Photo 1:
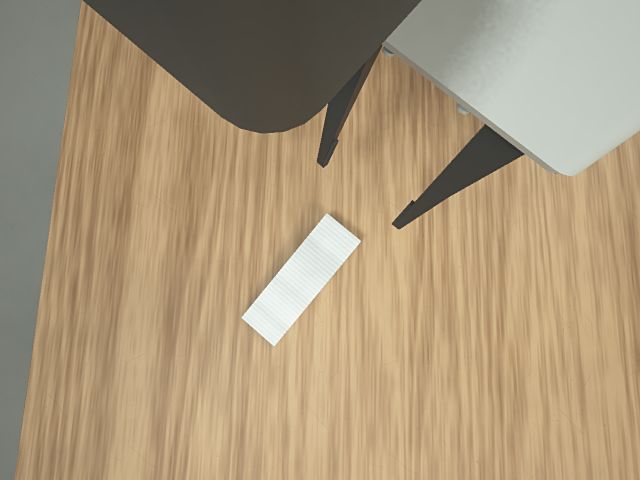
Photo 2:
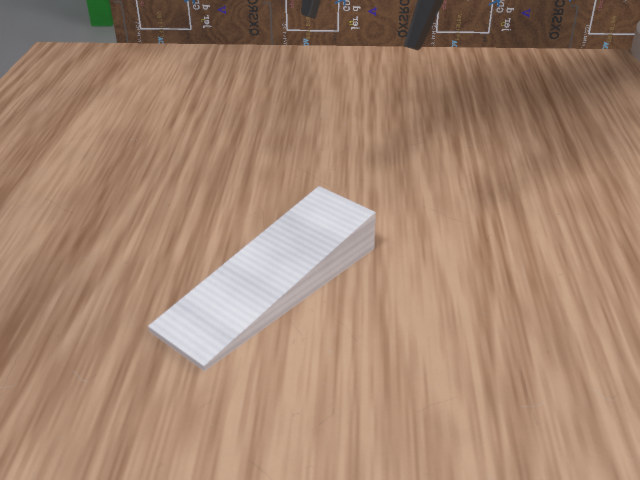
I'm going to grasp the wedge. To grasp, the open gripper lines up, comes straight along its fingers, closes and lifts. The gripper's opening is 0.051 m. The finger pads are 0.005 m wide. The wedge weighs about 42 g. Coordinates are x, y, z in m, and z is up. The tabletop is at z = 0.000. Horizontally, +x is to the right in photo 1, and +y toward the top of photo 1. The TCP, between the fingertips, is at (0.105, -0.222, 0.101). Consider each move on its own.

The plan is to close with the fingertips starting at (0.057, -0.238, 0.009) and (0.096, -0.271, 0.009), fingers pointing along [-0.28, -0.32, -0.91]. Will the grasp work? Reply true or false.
true

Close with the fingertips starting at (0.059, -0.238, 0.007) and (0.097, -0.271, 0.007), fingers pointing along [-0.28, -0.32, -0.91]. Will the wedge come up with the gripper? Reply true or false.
true

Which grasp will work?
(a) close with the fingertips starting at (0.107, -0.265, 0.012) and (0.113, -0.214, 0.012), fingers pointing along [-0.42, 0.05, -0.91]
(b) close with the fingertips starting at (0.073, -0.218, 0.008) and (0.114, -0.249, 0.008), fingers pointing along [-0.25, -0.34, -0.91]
(b)

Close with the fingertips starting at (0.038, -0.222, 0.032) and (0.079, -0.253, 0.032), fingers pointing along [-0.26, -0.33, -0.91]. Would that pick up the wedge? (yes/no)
no

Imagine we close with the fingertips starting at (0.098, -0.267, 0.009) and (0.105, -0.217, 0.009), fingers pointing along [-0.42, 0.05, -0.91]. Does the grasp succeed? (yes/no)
no

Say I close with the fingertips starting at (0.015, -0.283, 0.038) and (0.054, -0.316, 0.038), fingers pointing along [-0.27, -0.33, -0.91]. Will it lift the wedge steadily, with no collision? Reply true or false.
false
